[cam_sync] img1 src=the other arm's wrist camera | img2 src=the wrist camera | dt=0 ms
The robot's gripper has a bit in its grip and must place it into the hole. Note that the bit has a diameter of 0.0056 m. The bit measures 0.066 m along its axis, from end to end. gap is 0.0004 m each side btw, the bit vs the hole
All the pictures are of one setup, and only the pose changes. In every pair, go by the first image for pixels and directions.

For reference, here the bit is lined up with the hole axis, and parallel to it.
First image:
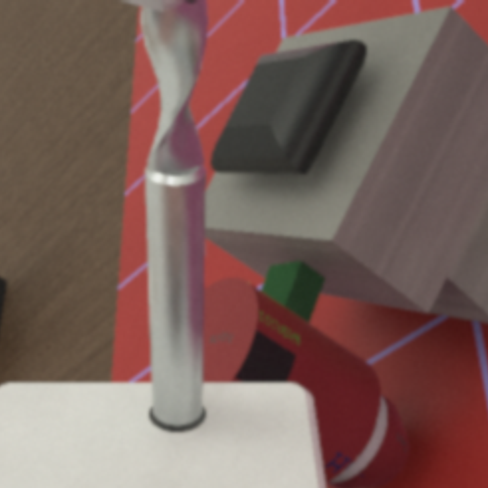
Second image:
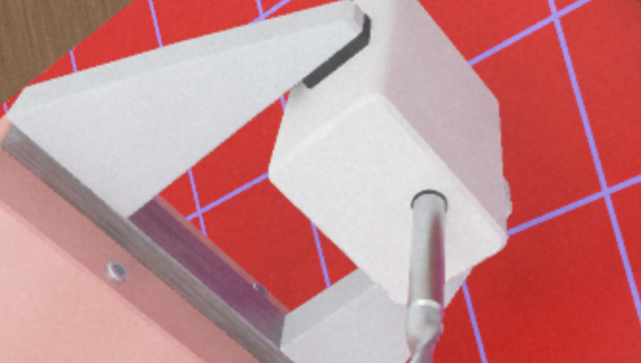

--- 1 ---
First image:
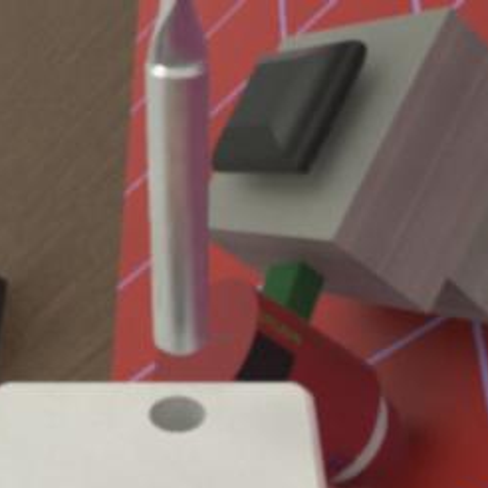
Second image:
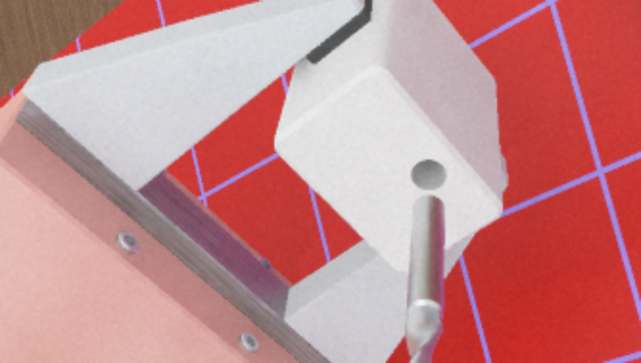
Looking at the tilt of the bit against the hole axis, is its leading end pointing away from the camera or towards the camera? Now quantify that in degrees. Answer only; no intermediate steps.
0°
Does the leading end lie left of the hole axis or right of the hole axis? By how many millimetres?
Right, 0.4 mm

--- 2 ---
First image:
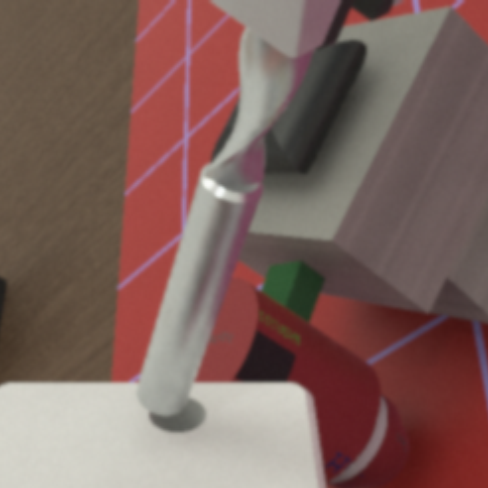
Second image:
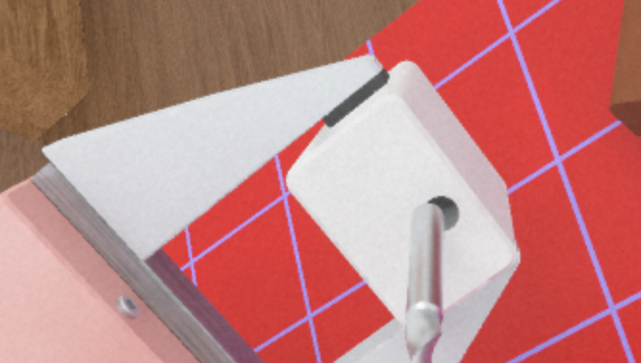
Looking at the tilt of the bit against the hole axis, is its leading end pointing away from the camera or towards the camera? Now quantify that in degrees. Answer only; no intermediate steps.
Away, 10°
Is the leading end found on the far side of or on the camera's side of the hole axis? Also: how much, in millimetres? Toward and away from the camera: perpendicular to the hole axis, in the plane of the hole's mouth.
Camera's side, 1.4 mm
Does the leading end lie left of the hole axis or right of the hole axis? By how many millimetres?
Left, 1.9 mm

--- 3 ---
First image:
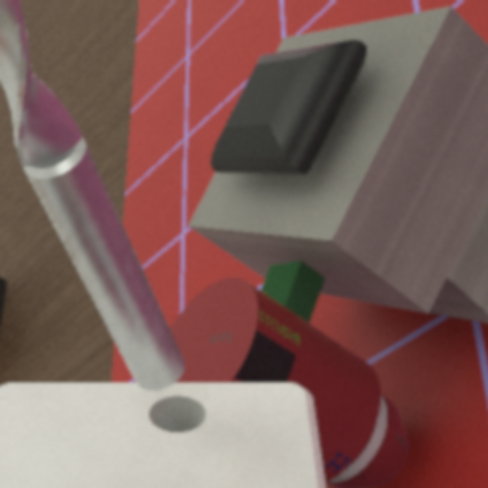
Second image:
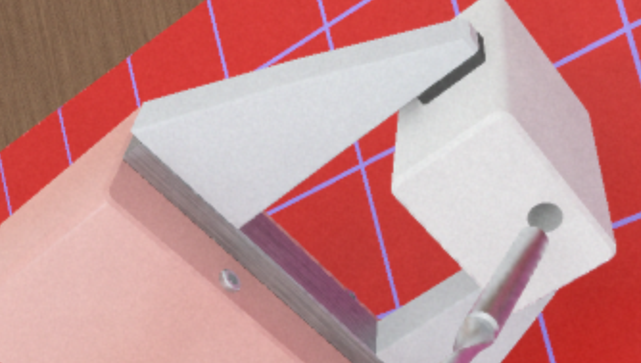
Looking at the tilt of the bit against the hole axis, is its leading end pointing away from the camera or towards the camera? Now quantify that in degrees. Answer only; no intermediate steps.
Away, 12°
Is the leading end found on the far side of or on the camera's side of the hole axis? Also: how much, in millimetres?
Camera's side, 1.7 mm
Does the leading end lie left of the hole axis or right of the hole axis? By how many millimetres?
Left, 1.7 mm
